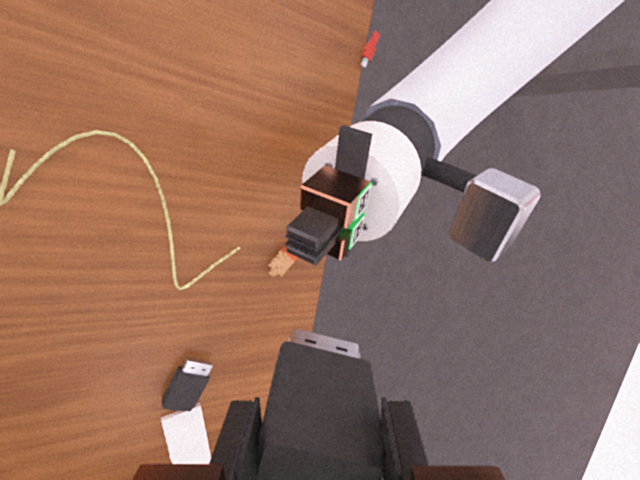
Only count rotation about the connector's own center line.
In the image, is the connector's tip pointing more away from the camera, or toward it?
Away
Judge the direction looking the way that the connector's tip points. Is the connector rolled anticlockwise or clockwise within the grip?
Clockwise
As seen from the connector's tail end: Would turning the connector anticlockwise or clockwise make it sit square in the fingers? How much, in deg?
Anticlockwise, 17°
